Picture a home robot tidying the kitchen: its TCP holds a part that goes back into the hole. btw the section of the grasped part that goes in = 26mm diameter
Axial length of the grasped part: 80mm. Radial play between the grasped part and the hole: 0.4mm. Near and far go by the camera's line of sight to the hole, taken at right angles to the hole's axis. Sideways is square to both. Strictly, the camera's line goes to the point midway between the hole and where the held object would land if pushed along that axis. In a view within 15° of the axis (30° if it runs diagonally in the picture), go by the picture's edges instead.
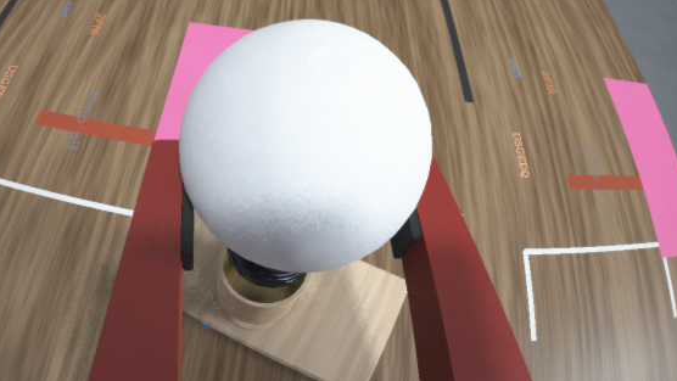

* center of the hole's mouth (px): (265, 263)
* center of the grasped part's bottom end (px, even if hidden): (271, 248)
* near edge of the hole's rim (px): (251, 301)
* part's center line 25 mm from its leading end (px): (283, 212)
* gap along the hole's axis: 14.5 mm
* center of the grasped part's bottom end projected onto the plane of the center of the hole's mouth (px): (265, 263)
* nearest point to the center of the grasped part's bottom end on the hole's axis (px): (271, 247)
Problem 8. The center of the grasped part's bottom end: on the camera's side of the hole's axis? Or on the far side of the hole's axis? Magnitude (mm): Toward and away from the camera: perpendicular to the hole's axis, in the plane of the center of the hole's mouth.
0.2 mm to the camera's side
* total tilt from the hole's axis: 0°
